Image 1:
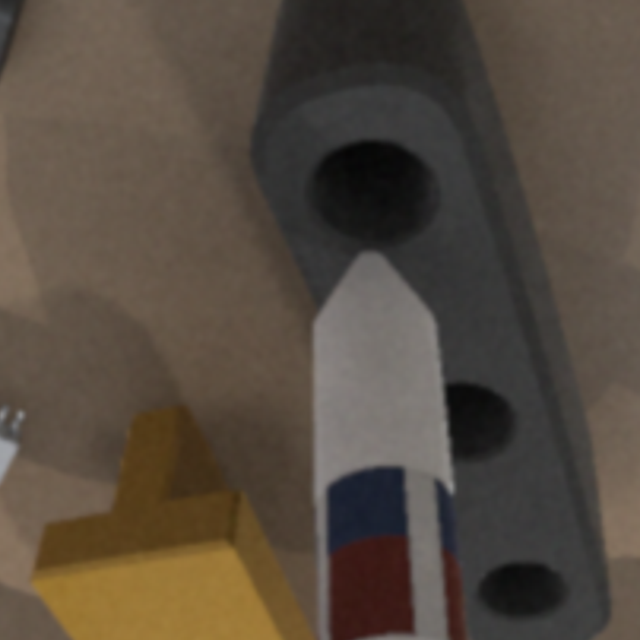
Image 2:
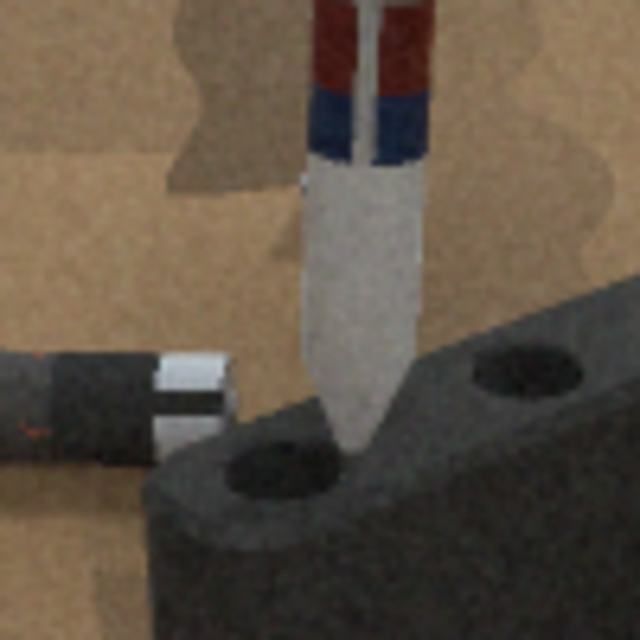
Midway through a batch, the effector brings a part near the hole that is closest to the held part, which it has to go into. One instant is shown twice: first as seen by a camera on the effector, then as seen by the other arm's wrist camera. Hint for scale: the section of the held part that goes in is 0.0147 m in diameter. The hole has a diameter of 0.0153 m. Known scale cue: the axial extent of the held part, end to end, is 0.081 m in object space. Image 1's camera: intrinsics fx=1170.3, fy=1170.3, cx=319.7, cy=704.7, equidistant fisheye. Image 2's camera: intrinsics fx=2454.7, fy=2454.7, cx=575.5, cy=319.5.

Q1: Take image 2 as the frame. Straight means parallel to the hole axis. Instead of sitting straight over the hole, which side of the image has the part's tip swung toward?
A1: Left
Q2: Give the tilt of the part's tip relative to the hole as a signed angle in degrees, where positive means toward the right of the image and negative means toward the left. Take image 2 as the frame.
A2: -3.6°
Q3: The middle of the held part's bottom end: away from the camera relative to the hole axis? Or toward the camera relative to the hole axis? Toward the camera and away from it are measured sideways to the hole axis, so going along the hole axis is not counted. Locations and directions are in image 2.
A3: away
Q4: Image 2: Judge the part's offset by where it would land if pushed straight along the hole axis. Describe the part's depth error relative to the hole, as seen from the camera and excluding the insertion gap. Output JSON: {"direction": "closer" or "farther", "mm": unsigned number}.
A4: {"direction": "farther", "mm": 2.6}
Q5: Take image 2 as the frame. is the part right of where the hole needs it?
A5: yes
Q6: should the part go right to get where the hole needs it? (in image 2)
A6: no
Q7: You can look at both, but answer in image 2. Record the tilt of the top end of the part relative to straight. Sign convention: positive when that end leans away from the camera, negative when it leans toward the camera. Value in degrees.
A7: 5.2°
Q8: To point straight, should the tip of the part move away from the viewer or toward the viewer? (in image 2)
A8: away
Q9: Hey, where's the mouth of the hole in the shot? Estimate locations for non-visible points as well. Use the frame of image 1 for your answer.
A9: [372, 194]
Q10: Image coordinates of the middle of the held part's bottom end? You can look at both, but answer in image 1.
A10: [370, 262]
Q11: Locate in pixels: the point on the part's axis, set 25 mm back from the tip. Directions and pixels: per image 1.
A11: [378, 404]
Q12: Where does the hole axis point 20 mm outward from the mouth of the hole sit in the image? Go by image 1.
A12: [368, 290]
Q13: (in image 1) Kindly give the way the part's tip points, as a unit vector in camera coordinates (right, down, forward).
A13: [-0.01, -0.89, 0.46]
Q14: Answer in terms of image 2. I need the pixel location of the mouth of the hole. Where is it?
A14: [281, 466]
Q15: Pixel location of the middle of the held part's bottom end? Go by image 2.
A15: [352, 445]
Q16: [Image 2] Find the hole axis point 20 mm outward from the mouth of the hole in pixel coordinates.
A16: [276, 327]
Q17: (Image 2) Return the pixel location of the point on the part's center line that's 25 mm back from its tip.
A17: [361, 263]
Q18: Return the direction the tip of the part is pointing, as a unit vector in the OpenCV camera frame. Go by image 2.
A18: [-0.08, 0.93, 0.36]
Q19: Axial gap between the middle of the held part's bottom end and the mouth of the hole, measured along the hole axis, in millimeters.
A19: 1.3 mm
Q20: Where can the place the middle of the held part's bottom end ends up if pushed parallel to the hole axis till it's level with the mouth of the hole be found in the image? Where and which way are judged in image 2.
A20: [353, 454]
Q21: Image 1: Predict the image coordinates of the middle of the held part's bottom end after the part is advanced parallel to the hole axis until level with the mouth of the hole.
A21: [370, 256]
